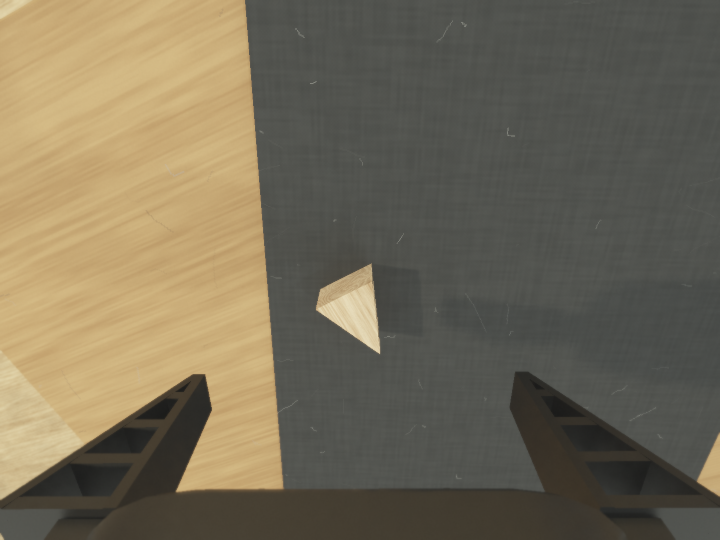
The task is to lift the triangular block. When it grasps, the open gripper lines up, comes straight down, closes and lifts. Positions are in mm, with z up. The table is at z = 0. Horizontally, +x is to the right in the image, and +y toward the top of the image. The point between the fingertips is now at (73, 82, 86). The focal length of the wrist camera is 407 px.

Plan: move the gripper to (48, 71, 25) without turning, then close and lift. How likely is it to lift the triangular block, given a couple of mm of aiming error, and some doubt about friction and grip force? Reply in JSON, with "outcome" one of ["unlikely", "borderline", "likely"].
{"outcome": "unlikely"}

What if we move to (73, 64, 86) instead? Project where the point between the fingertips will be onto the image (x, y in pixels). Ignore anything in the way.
(359, 432)

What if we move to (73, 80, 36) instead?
(360, 319)

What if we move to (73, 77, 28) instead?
(361, 315)

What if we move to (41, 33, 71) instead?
(280, 460)

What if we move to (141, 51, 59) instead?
(523, 408)

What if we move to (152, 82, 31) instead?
(536, 310)

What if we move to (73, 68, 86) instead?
(357, 422)
